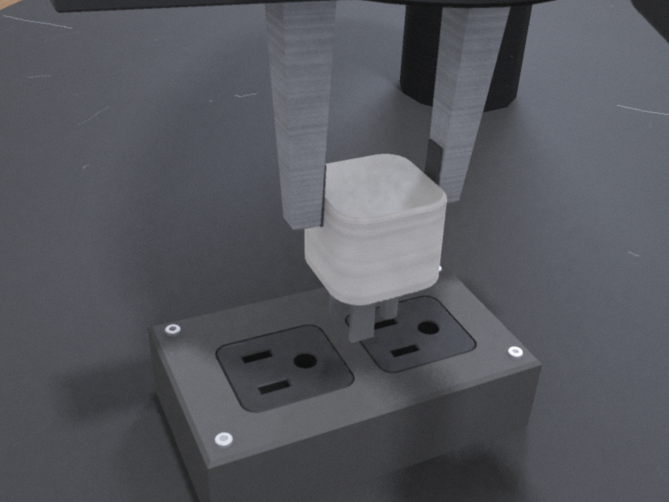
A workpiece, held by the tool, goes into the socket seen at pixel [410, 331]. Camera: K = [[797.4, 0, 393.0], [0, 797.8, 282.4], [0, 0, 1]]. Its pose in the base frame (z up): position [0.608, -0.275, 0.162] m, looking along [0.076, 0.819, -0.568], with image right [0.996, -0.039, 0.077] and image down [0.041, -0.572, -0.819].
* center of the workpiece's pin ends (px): (368, 320)
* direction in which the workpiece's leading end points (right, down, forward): [-0.06, 0.81, 0.58]
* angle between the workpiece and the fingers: 2°
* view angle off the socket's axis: 52°
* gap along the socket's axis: 8.8 mm
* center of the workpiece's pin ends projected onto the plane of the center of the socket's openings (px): (366, 346)
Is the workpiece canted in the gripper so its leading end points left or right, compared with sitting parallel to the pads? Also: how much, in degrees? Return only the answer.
2° right
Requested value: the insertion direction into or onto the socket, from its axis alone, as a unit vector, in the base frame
[0.00, 0.00, -1.00]
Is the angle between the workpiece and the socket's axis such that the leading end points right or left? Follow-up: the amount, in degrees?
1° right
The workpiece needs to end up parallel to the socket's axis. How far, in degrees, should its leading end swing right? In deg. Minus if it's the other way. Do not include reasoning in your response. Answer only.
-1
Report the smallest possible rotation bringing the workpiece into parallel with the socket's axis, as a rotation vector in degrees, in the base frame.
[-1, 1, 0]
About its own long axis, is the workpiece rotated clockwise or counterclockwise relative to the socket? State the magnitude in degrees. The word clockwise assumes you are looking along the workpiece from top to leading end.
0°
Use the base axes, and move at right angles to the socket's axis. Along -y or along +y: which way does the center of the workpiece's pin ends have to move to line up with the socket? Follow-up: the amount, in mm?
7.0 mm +y
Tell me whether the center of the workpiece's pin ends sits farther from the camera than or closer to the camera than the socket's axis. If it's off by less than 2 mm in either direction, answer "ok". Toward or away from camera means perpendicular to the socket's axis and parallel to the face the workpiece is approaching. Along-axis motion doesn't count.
closer
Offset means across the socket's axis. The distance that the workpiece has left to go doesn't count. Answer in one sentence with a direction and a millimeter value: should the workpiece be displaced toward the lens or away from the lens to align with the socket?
It should be displaced 8.1 mm away from the lens.
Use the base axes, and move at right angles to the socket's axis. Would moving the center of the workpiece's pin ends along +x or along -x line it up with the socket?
+x
